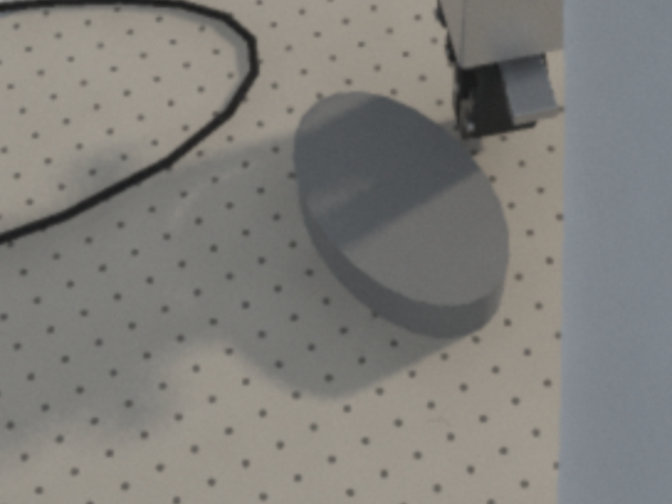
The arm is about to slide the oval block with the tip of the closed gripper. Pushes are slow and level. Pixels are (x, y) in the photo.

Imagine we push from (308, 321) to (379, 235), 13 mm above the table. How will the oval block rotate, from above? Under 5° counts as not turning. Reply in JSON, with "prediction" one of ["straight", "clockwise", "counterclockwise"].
{"prediction": "straight"}
